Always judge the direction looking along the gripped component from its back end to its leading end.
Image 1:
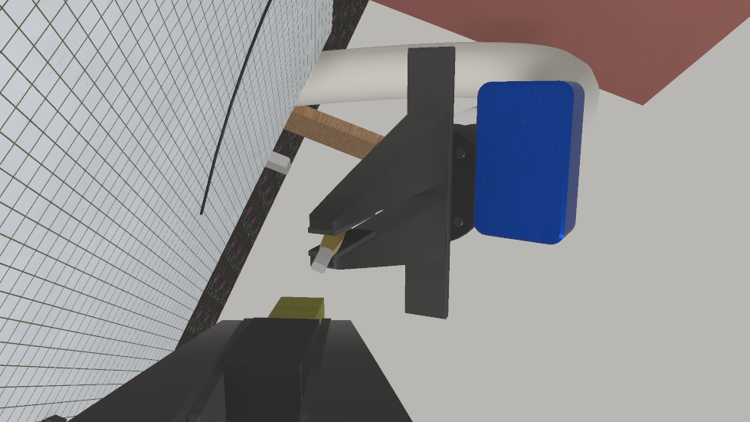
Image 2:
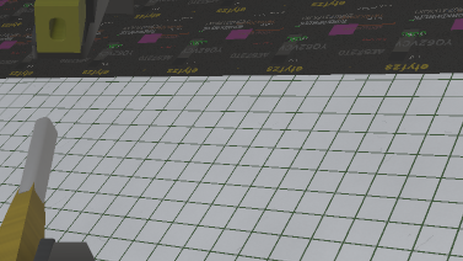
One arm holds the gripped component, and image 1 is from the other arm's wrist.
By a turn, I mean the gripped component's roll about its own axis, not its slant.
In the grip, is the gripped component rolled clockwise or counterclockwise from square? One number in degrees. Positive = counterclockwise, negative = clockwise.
23
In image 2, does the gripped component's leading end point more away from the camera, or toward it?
away
